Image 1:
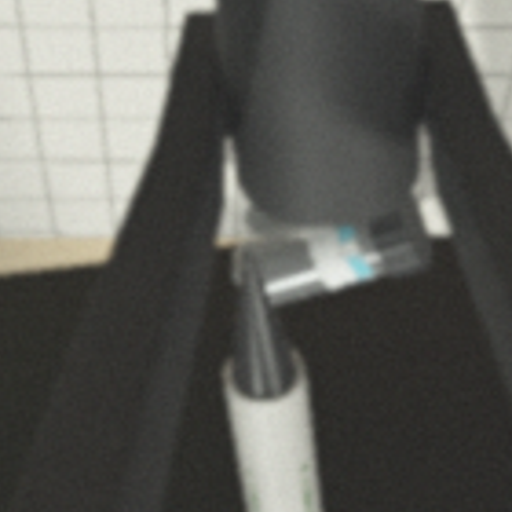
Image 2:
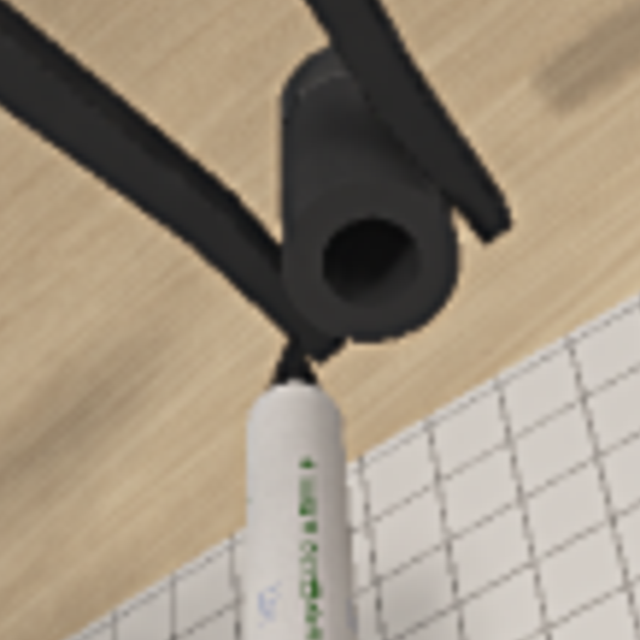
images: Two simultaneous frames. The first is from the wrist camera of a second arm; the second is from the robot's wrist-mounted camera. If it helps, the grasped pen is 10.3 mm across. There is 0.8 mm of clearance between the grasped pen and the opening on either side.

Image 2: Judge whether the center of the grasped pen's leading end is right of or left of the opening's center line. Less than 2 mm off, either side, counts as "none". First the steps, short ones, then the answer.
Leading end at (292, 336), opening at (371, 262)
Gap along the axis ≈ 11.4 mm
Pushed straight in, it lands at (291, 296)
Its miss has a component of 82.2 px left
Scale that way ≈ 8.33 px/mm
Offset = 82.2 / 8.33 = 9.9 mm
Answer: left
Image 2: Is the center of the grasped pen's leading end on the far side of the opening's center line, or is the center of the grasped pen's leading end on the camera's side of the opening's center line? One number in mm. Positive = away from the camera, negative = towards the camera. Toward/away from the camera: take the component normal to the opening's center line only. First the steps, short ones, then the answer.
Image 2: leading end at (292, 336), opening at (371, 262)
Image 1: leading end at (248, 254), opening at (327, 162)
Let g be the gap along the axis, d the offset away from image 2's camera, and s the offset to the right in image 2
s ≈ -9.9 mm
In image 2 it looks 7.4 mm out along the axis: 0.4 g + 0.91 d + 0.04 s = 7.4
In image 1 it looks 10.3 mm out along the axis: 0.75 g - 0.54 d - 0.38 s = 10.3
Solving: g = 11.3 mm, d = 3.6 mm
Answer: 3.6
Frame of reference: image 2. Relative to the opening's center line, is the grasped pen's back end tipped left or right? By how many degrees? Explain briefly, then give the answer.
Leading end at (292, 336)
50 mm back along its center line: (299, 561)
If it were straight, that would be at (299, 561)
The difference has a component of 0.0 px left
At about 10.4 px/mm, that's 0.0 / 10.4 = 0.0 mm
Its back end leans asin(0.0 / 50) = 0° that way
Answer: 0 degrees
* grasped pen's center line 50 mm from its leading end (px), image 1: (281, 490)
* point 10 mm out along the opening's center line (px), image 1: (331, 225)
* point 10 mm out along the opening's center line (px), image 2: (375, 297)
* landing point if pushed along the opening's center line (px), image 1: (239, 183)
